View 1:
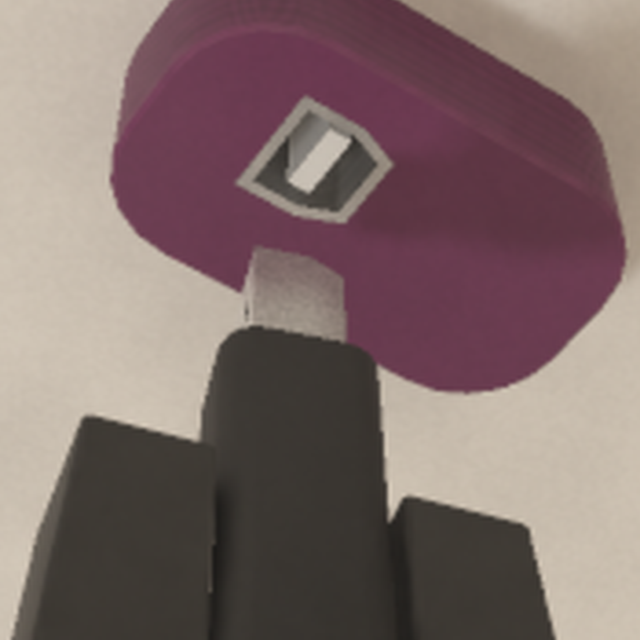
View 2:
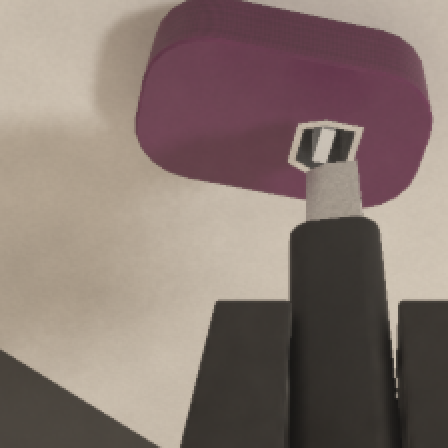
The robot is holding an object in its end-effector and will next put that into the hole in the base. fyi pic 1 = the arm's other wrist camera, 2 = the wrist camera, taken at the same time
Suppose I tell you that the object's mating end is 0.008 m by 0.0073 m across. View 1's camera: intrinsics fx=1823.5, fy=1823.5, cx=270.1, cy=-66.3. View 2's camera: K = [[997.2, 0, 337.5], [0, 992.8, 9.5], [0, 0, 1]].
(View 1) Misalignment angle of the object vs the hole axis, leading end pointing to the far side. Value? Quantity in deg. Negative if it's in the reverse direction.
+5
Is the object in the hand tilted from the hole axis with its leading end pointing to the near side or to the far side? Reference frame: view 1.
far side
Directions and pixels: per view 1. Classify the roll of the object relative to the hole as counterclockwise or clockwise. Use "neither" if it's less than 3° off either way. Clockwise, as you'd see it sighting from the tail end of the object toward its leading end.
counterclockwise
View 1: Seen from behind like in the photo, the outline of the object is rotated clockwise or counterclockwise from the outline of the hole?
counterclockwise
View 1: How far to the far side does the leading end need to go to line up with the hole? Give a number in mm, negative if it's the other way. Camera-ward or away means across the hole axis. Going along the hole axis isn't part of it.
-3.0
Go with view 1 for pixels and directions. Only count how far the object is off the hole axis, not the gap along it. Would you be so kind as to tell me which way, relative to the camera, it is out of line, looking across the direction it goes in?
Away from the camera
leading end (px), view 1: (289, 295)
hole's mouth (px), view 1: (319, 167)
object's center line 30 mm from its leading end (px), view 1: (289, 568)
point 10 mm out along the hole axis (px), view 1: (319, 241)
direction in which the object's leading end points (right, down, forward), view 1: [0.01, -0.39, 0.92]
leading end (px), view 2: (333, 183)
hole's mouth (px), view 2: (324, 149)
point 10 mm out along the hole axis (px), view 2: (324, 189)
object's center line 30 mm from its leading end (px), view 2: (342, 360)
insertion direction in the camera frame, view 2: [-0.02, -0.47, 0.88]
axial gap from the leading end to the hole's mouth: 13.1 mm
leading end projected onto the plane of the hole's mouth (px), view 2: (332, 130)
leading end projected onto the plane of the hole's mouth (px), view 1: (291, 195)
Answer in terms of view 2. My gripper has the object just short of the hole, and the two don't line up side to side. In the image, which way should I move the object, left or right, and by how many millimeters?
Left, 1.3 mm
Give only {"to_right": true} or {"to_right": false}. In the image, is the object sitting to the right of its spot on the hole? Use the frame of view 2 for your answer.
{"to_right": true}
